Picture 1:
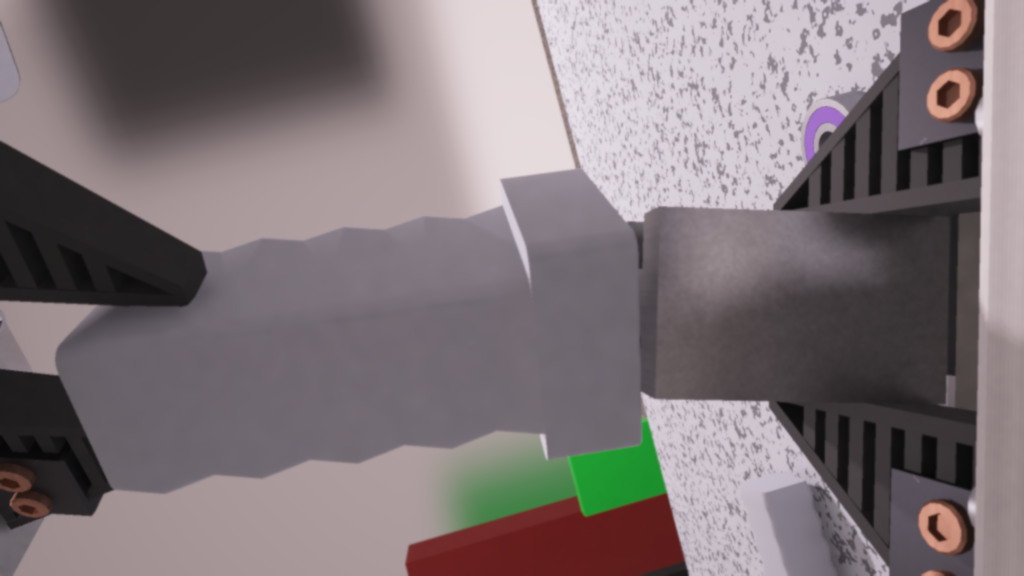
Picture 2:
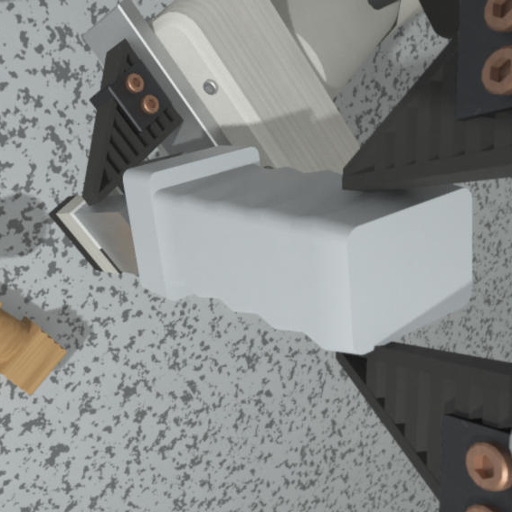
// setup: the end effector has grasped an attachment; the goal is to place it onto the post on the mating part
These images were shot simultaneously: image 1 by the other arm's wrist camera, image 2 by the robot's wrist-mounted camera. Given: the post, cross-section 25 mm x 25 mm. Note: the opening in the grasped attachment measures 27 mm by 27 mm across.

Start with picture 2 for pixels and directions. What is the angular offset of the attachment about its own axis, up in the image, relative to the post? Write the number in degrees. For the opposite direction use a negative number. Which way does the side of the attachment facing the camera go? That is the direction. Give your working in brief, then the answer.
Across its leading end, its midline runs from [175, 156] to [192, 273]
Matched to the post, that would run from [153, 168] to [212, 260]
So it's rolled about 26° up in the image
Answer: 26
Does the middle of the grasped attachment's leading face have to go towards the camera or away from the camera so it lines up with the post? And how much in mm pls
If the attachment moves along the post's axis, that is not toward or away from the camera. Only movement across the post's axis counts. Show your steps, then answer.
Picture 2: leading end at [183, 216], post at [179, 217]
Picture 1: leading end at [609, 297], post at [633, 301]
Let g be the gap along the axis, d the offset away from picture 2's camera, and s the offset downward in picture 2
s ≈ -0.2 mm
In picture 2 it looks 1.1 mm out along the axis: 0.46 g + 0.89 d = 1.1
In picture 1 it looks 3.5 mm out along the axis: 0.97 g - 0.19 d + 0.16 s = 3.5
Solving: g = 3.5 mm, d = -0.6 mm
Answer: 0.6 mm away
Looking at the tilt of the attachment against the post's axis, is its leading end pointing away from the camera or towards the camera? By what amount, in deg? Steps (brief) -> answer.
If it were straight, the attachment would be seen about 27° from end-on
It's seen about 34° from end-on
Its tail end leans 34 - 27 = 7° away from the camera, so its leading end points towards the camera
Answer: 7 degrees towards
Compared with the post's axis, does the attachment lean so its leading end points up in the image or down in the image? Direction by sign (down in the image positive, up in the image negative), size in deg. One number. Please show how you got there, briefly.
Leading end at [183, 216]
50 mm back along its center line: [326, 249]
If it were straight, that would be at [307, 215]
The difference has a component of 35.2 px down in the image
At about 5.24 px/mm, that's 35.2 / 5.24 = 6.7 mm
Its tail end leans asin(6.7 / 50) = 8° that way, so its leading end points up in the image
Answer: -8
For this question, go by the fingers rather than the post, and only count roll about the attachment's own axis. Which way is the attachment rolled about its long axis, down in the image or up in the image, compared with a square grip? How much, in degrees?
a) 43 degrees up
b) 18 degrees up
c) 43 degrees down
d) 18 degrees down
d
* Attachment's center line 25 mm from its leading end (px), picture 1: [441, 322]
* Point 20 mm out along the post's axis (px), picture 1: [498, 298]
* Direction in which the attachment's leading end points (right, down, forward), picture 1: [0.99, -0.14, 0.06]
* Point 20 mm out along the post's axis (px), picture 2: [218, 217]
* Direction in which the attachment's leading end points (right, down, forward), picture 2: [-0.46, -0.19, 0.87]
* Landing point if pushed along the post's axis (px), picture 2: [177, 216]
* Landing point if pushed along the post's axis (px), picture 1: [632, 298]
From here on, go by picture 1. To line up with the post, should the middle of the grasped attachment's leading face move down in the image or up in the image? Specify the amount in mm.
0.5 mm down
